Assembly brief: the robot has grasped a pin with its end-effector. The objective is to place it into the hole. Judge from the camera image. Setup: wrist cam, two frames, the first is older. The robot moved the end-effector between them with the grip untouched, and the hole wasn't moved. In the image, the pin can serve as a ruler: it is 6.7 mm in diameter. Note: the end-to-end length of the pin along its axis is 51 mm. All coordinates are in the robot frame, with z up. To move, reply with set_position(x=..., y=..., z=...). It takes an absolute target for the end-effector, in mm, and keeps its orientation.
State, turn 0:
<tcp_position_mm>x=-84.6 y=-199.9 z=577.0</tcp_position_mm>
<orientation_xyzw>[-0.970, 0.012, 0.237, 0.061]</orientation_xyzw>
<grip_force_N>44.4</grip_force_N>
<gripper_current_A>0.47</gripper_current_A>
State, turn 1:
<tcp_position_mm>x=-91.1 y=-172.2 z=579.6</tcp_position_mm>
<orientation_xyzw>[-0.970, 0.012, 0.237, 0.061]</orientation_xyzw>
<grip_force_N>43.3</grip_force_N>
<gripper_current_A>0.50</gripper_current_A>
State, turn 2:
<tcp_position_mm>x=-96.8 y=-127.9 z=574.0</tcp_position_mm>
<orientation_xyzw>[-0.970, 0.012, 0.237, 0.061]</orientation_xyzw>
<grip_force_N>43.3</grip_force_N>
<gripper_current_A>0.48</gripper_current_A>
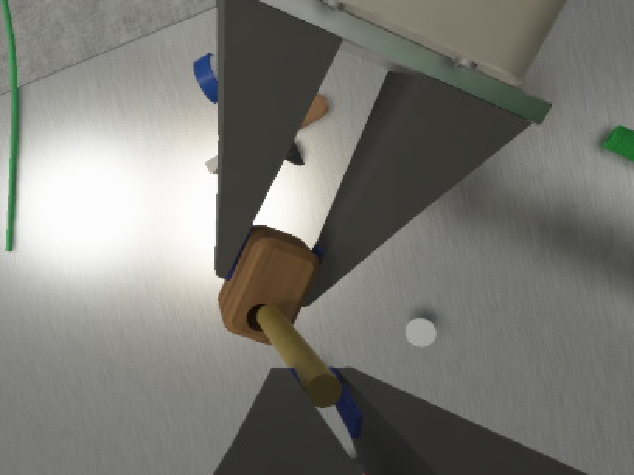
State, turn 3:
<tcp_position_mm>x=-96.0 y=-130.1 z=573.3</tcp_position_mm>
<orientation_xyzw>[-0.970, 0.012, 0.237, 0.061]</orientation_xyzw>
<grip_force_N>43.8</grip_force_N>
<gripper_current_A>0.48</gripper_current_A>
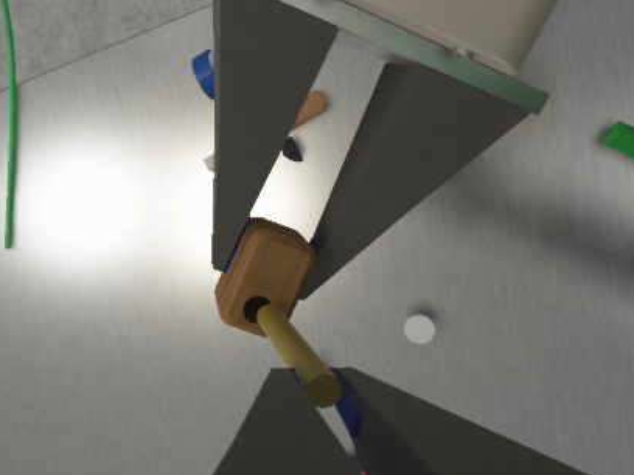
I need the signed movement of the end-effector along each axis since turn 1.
x=-4.9 y=42.1 z=-6.3
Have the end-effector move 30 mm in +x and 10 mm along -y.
set_position(x=-66.0, y=-140.1, z=573.3)
